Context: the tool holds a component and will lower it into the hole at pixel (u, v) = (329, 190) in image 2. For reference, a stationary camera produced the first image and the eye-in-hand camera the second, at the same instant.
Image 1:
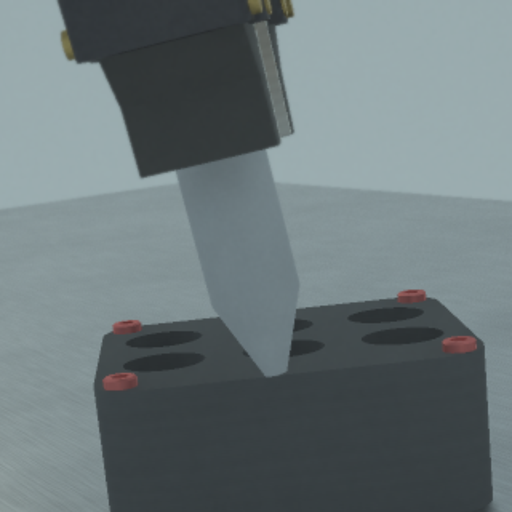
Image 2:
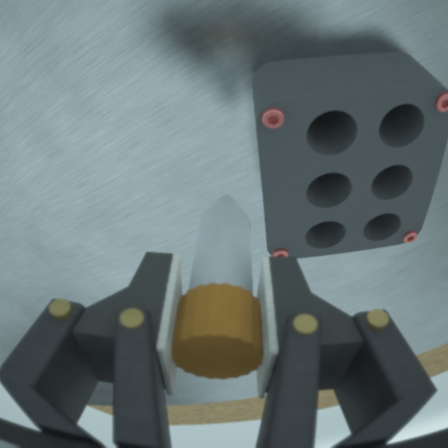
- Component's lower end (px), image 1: (276,373)
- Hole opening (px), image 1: (283,348)
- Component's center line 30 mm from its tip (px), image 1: (233,210)
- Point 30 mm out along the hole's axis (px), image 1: (269,201)
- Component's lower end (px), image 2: (226,199)
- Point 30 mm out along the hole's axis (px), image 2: (347,256)
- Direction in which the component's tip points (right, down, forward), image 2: [0.06, -0.42, 0.91]
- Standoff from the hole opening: 3 mm
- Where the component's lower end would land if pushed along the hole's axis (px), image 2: (226,192)
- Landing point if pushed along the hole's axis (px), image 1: (277,390)

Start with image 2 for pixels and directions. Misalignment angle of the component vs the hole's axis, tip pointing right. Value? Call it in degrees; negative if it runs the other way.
-1

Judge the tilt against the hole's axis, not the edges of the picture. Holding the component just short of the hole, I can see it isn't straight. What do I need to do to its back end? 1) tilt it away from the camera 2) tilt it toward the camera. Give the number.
1
